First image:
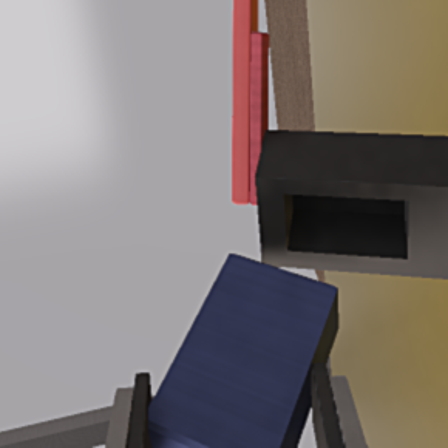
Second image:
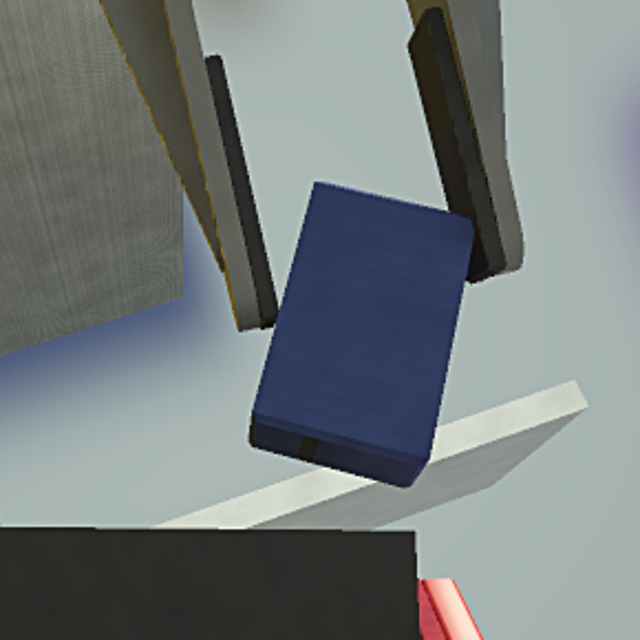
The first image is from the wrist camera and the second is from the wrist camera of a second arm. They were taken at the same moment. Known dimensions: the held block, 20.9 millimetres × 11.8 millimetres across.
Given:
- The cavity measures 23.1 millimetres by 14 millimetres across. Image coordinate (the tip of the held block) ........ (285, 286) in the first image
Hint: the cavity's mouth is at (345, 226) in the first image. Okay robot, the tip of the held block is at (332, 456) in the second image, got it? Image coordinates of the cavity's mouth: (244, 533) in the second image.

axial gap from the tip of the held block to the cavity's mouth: 9.4 mm

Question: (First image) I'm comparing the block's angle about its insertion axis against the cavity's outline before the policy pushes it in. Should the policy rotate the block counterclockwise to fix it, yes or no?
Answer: Yes.

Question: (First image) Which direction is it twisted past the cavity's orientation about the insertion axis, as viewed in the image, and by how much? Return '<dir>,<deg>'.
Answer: clockwise,1.7
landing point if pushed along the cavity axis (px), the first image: (290, 250)

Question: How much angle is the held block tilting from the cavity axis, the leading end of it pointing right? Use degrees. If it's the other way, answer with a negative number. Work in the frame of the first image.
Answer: 14.3
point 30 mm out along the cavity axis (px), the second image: (243, 274)
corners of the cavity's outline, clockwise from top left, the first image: (283, 194), (409, 200), (407, 259), (287, 251)
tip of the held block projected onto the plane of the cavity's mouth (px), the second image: (334, 537)
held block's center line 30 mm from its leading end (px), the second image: (383, 241)
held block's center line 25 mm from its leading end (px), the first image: (229, 415)

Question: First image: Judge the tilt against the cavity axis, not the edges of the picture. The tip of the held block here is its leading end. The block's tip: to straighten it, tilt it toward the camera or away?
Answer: Away, by 11.0°.

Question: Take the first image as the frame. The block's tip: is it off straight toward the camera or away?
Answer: Toward, by 11.0°.

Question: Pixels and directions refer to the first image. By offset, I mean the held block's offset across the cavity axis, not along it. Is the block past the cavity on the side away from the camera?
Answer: Yes

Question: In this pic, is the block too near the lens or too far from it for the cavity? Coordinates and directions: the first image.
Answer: Too far
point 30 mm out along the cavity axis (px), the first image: (340, 361)

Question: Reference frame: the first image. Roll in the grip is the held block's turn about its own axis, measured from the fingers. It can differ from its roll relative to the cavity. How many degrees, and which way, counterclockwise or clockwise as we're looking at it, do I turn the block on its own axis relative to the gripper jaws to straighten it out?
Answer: 4.7 degrees clockwise
